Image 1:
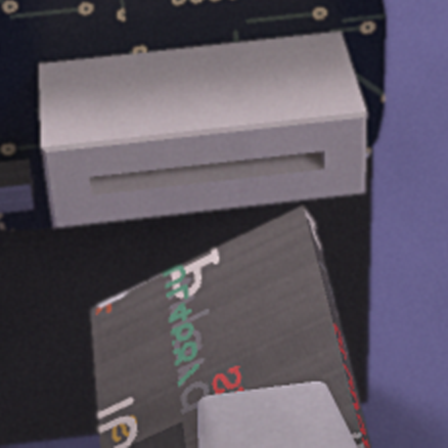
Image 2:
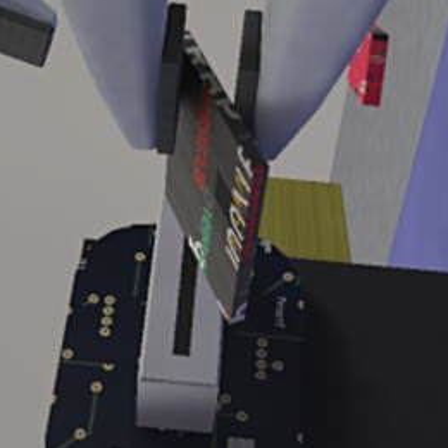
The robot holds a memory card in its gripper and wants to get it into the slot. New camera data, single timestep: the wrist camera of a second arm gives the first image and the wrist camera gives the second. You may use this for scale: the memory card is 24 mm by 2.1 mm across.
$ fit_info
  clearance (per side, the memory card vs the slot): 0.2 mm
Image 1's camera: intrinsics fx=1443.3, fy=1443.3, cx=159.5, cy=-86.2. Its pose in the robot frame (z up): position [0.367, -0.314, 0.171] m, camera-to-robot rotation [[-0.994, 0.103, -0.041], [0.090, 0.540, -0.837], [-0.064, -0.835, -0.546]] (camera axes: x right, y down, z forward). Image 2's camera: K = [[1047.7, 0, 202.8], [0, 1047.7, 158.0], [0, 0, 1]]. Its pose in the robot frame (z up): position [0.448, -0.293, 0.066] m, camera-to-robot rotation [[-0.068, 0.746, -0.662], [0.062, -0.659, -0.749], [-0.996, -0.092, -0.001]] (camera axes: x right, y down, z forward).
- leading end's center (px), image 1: (200, 262)
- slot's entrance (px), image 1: (207, 173)
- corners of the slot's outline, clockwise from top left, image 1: (88, 177), (324, 151), (324, 169), (91, 195)
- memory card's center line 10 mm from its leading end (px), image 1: (213, 343)
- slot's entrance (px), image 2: (187, 284)
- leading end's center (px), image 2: (202, 255)
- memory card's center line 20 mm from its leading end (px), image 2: (212, 162)
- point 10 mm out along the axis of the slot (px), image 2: (191, 245)
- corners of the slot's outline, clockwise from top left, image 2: (185, 220), (201, 221), (189, 356), (172, 354)
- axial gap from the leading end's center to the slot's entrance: 10.5 mm
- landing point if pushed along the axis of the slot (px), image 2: (198, 297)
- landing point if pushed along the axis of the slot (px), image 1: (188, 187)
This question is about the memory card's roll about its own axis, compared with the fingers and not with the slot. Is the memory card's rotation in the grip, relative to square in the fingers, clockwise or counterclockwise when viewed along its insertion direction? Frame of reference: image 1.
Counterclockwise
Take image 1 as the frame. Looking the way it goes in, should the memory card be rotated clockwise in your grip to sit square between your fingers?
Yes
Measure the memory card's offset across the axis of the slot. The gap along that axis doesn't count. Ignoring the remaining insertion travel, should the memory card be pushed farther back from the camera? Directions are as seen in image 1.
No.
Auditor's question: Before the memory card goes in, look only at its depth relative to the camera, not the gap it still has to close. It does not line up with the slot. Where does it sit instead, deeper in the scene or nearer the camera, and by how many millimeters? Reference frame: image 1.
Deeper in the scene, 1.6 mm
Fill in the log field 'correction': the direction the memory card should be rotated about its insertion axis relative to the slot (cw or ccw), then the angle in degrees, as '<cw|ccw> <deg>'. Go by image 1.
cw 27
